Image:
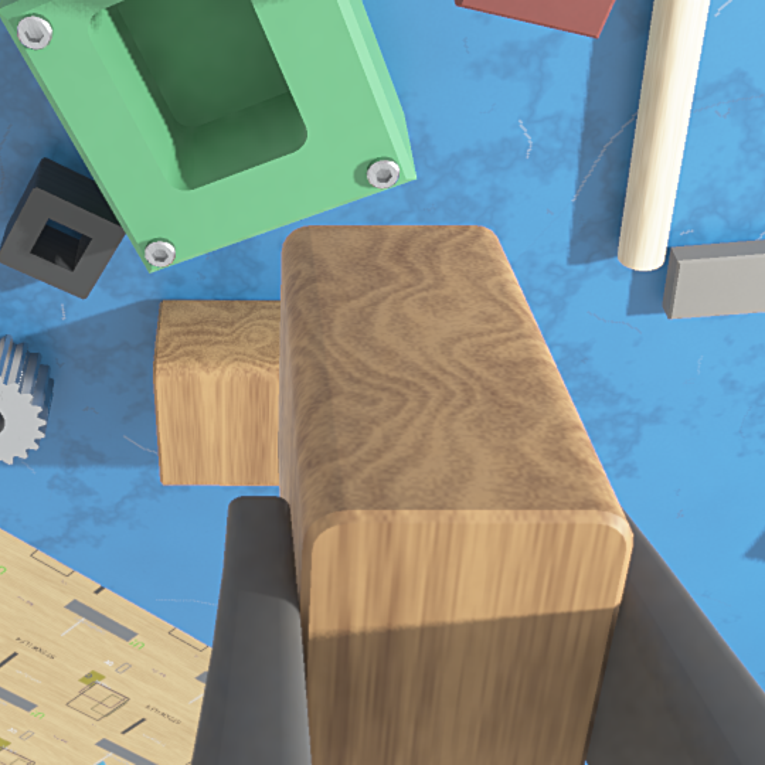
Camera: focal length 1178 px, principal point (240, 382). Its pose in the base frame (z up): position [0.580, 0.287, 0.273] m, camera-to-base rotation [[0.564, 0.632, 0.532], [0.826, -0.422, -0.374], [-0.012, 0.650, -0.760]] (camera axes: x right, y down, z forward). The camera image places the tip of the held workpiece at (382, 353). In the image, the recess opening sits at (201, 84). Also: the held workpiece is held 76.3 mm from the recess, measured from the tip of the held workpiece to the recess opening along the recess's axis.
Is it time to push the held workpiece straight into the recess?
Not yet. Swing the held workpiece's rear end 10 degrees further from the camera, pivoting on its leading end. Roll it 23 degrees anticlockwise, as seen from its rear end. Move the held workpiece 28.3 mm to the left and 4.3 mm nearer to the camera. Then slide it straight in.
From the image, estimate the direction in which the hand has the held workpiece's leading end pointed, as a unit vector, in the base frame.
[0.13, -0.10, -0.99]
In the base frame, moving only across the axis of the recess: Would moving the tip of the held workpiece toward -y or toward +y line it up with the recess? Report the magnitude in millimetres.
21.8 mm -y
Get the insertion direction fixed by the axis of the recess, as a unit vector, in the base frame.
[0.00, 0.00, -1.00]
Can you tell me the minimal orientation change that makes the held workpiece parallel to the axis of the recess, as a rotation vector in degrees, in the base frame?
[6, 8, 0]
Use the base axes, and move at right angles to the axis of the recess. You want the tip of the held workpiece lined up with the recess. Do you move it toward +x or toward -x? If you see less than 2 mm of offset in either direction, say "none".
-x
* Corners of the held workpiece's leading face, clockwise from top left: (287, 228), (495, 228), (467, 464), (282, 464)
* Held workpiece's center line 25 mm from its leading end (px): (403, 453)
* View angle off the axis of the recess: 26 degrees
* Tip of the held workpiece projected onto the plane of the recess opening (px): (350, 100)
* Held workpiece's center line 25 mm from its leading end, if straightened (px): (398, 479)
